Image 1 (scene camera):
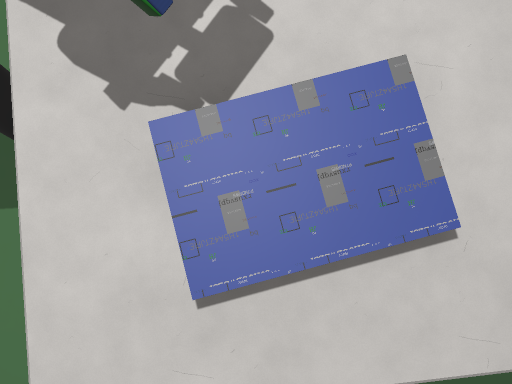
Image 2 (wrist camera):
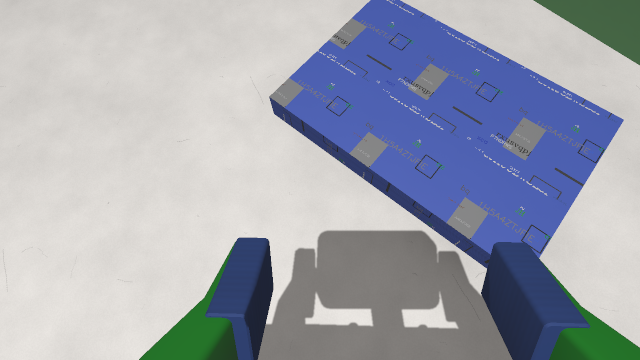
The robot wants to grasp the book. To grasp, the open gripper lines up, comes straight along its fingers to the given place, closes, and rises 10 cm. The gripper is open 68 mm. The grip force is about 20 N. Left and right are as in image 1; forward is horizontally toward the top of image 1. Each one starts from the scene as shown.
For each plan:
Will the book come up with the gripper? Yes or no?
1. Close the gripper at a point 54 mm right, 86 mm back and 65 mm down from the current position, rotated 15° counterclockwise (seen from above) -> No
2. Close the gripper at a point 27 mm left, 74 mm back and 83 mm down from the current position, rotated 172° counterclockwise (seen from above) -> No
